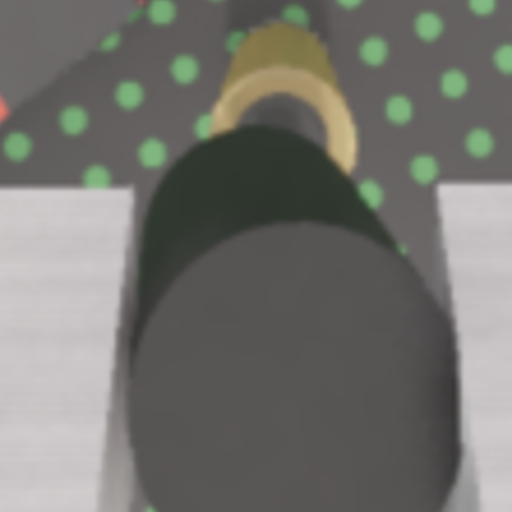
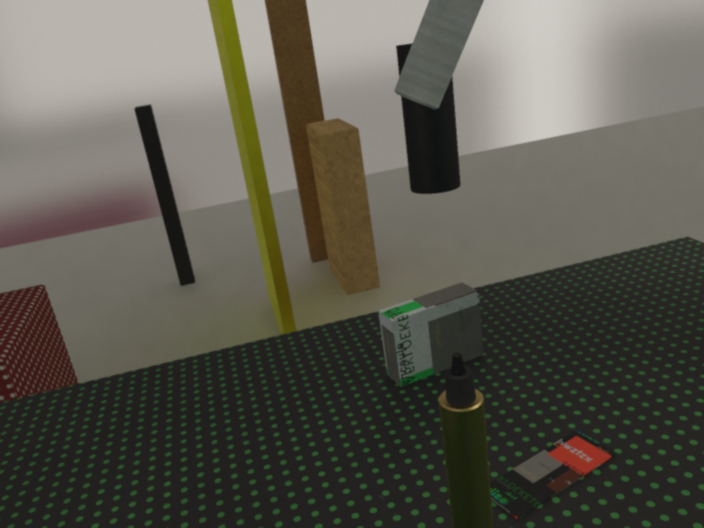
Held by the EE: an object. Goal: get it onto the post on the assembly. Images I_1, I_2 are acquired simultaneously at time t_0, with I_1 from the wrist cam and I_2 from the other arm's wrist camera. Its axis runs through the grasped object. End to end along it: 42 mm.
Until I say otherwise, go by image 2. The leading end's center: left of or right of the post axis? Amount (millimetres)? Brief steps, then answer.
Leading end at (435, 188), post at (457, 354)
Gap along the axis ≈ 59.2 mm
Pushed straight on, it lands at (451, 357)
Its miss has a component of 5.5 px left
Scale that way ≈ 2.99 px/mm
Offset = 5.5 / 2.99 = 1.8 mm
Answer: Left, 1.8 mm
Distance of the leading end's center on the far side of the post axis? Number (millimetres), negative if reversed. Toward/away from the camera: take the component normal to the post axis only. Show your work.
Leading end at (435, 188), post at (457, 354)
Gap along the axis ≈ 59.2 mm
Pushed straight on, it lands at (451, 357)
Its miss has a component of 2.3 px toward the camera
Scale that way ≈ 1.51 px/mm
Offset = 2.3 / 1.51 = 1.5 mm
Answer: -1.5
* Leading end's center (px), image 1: (255, 247)
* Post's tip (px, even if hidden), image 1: (280, 165)
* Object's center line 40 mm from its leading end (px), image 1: (295, 394)
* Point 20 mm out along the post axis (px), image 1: (280, 193)
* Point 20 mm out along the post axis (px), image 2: (452, 301)
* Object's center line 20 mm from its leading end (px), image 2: (429, 121)
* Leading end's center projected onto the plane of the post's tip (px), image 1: (263, 145)
